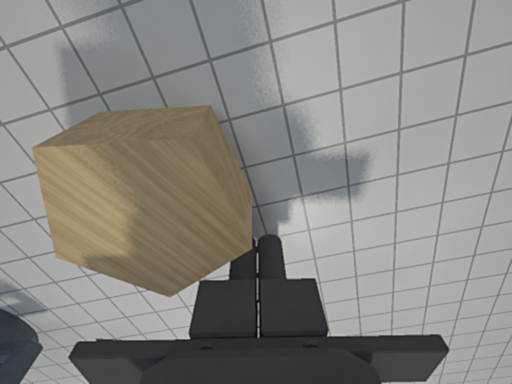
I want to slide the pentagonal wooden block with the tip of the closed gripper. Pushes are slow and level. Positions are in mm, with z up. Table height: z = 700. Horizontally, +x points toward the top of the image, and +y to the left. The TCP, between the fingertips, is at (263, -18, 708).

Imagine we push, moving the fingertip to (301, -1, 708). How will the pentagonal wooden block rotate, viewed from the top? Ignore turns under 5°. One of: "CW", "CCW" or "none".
CCW

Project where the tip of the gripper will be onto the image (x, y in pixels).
(222, 188)

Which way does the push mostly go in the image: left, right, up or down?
up

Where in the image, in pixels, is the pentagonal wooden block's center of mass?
(160, 198)

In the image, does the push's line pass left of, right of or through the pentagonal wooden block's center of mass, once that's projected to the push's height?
Right of it

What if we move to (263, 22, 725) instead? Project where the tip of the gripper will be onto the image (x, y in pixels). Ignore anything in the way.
(178, 271)
